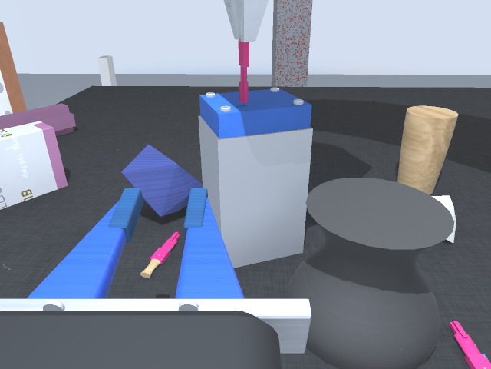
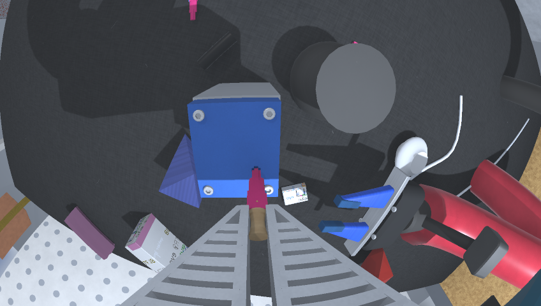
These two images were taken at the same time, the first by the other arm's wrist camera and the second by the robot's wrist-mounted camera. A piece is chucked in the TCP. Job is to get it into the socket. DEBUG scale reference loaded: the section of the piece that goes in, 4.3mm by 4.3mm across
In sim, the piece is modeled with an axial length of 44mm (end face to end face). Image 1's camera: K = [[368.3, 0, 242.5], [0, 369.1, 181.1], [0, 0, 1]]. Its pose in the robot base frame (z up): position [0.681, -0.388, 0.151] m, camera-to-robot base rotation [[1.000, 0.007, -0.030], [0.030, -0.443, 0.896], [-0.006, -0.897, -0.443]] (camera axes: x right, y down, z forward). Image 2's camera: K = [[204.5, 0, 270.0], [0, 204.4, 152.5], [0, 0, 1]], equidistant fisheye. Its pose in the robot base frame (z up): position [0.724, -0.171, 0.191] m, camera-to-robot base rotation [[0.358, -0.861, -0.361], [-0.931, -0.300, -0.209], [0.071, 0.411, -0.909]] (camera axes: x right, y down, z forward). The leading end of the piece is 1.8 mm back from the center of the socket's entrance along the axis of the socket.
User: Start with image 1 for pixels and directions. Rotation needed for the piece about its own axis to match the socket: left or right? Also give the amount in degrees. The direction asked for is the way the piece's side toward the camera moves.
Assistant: Can't tell exactly from this view: somewhere between 24° left and 6° right. A closer look or another angle would help.
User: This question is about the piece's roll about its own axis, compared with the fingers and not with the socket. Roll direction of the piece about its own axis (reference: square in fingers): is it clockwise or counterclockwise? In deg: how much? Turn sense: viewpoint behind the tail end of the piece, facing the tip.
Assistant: Unclear from this view: somewhere between 10° clockwise and 20° counterclockwise. A closer look or another angle would help.
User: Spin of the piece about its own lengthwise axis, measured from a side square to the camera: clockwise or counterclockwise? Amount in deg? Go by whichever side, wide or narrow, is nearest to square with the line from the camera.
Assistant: Hard to tell from this view: somewhere between 0° and 58° counterclockwise. I'd look again from closer, or from another side.
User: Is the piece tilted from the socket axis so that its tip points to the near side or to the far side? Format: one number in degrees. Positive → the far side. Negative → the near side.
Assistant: 0
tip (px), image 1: (243, 101)
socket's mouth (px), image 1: (243, 105)
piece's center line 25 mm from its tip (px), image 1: (243, 53)
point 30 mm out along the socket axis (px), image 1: (243, 47)
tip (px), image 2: (256, 171)
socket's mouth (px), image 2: (256, 170)
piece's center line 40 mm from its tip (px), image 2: (258, 228)
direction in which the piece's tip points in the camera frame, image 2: [-0.07, -0.41, 0.91]
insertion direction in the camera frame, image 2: [-0.07, -0.41, 0.91]
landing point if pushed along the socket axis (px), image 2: (256, 169)
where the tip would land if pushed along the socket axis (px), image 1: (243, 105)
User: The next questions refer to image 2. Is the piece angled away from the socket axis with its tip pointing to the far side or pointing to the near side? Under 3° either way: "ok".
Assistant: ok
